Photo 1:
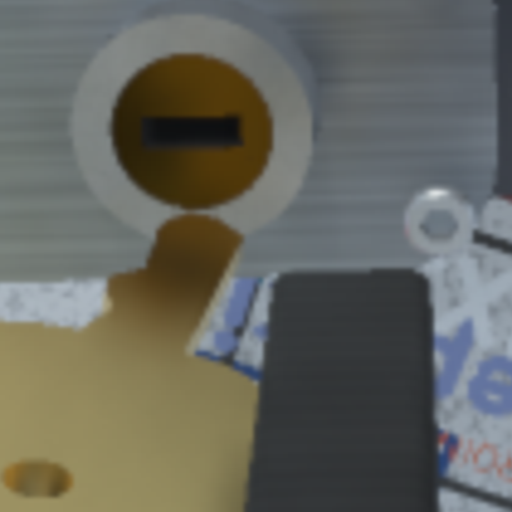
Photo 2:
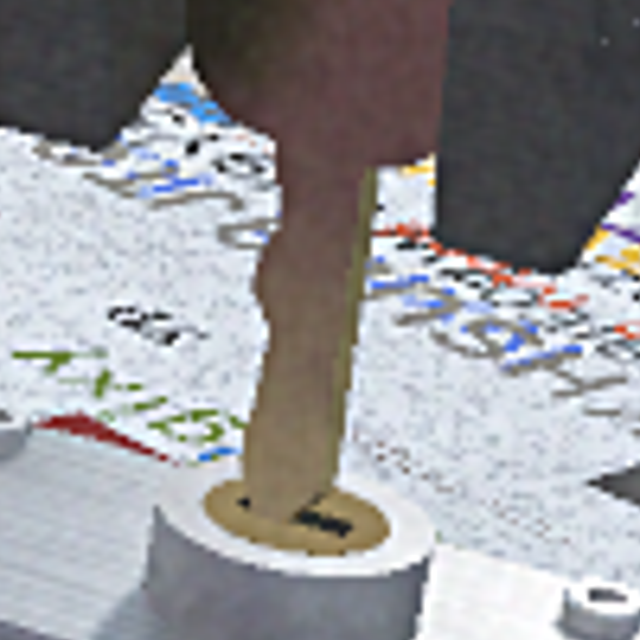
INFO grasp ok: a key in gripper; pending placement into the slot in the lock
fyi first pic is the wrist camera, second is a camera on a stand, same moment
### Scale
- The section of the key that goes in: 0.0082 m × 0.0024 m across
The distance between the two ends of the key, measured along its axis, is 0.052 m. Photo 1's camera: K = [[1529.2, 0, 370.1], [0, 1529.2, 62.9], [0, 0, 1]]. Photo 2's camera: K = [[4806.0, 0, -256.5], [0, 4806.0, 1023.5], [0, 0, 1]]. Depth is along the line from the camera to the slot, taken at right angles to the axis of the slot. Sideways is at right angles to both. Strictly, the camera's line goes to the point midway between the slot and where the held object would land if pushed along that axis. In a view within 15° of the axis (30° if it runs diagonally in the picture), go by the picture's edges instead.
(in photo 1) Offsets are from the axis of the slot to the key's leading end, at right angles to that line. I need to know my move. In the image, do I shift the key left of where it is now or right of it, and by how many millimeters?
Left of it, 4 mm

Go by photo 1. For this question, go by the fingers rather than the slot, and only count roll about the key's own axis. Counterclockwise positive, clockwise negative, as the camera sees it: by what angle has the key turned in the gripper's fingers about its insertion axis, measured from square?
-13°

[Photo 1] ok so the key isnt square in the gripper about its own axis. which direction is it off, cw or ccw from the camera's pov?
cw

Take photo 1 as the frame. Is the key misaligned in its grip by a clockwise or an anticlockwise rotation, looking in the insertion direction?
Clockwise

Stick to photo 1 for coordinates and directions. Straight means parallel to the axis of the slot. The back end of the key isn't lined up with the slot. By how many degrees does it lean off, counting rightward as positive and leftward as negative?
-4°

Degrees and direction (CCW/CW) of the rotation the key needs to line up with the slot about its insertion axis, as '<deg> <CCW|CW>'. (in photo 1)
13 CCW

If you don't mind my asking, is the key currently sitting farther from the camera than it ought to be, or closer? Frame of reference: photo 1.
farther

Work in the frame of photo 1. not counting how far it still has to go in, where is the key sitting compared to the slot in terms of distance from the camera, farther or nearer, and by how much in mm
farther, 7 mm
